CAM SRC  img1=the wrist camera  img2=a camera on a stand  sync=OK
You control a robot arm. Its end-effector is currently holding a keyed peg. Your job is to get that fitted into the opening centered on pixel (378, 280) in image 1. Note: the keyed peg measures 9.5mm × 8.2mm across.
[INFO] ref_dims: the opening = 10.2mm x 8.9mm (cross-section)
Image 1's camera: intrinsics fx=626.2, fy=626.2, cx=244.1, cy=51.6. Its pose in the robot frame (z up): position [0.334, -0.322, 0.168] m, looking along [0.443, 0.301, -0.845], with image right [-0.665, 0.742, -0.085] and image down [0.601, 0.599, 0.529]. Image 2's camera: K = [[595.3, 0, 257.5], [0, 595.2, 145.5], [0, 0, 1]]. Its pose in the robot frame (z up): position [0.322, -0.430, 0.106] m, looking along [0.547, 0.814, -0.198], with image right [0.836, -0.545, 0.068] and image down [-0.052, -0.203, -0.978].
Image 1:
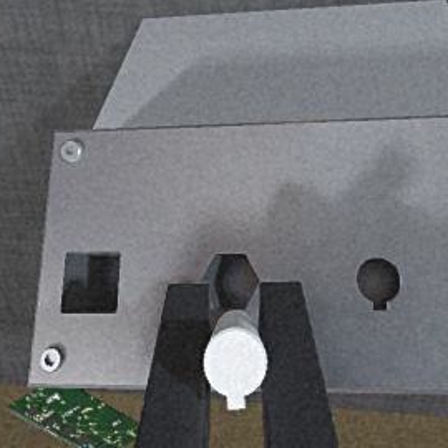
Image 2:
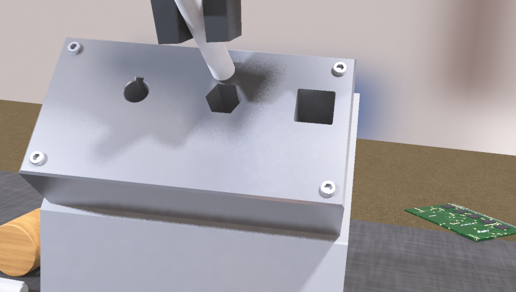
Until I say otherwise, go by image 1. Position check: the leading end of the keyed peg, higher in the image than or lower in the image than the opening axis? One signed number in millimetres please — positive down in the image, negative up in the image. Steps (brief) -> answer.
Tip at (235, 331), opening at (378, 280)
Gap along the axis ≈ 1.9 mm
Pushed straight in, it lands at (236, 331)
Its miss has a component of 51.4 px down in the image
Scale that way ≈ 5.19 px/mm
Offset = 51.4 / 5.19 = 9.9 mm
Final answer: 9.9

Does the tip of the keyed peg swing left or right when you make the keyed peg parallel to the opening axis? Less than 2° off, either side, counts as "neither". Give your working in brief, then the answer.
Tip at (235, 331)
50 mm back along its center line: (235, 361)
If it were straight, that would be at (175, 355)
The difference has a component of 59.5 px right
At about 7.48 px/mm, that's 59.5 / 7.48 = 8.0 mm
Its tail end leans asin(8.0 / 50) = 9° that way, so its tip points left
Final answer: right
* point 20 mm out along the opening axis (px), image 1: (384, 278)
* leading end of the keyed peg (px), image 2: (223, 71)
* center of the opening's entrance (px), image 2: (136, 90)
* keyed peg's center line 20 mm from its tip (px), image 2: (206, 35)
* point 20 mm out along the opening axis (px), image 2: (120, 57)
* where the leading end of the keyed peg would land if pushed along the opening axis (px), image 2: (224, 74)

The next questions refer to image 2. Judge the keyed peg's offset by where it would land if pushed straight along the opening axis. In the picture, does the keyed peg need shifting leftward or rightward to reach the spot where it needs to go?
It needs shifting leftward.

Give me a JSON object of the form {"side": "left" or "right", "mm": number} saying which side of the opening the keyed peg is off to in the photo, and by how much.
{"side": "right", "mm": 31.0}

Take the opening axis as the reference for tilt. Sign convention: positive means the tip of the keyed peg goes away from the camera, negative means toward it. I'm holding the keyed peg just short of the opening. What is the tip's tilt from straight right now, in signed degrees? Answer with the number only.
-5

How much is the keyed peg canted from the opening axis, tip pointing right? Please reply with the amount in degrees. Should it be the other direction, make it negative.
8

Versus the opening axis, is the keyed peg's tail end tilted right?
no
